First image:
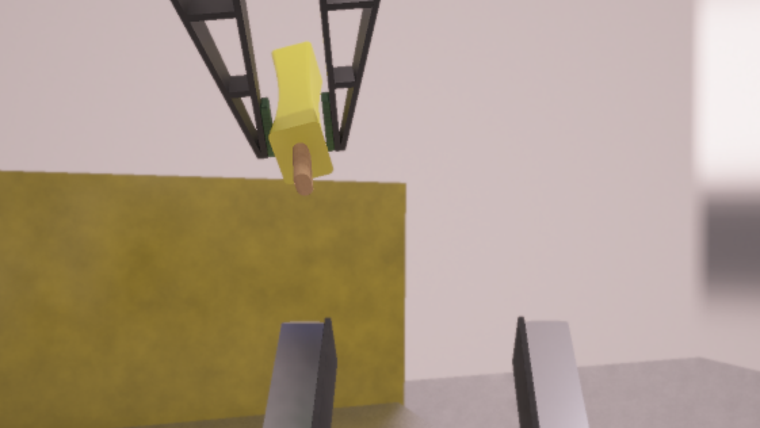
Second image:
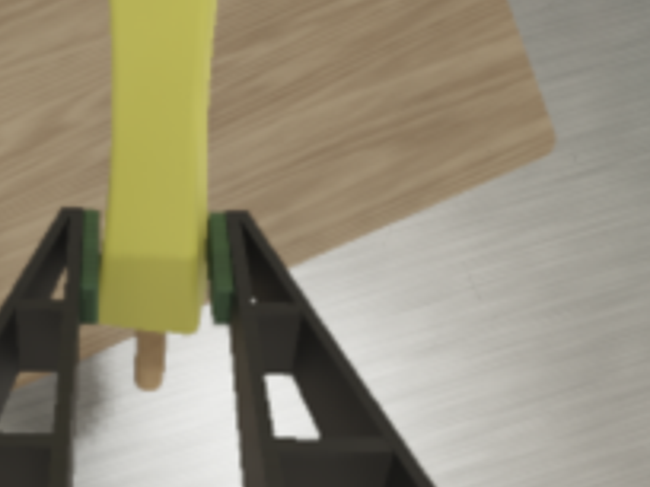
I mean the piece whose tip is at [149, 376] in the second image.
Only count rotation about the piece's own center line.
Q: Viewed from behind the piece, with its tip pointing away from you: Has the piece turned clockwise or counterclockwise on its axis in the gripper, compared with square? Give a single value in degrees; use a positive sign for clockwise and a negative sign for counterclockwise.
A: +10
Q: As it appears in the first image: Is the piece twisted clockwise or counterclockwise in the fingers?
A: counterclockwise
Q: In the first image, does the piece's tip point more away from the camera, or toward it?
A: toward
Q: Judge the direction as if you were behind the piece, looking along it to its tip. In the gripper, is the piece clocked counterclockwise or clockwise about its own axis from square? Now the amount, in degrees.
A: 10 degrees clockwise
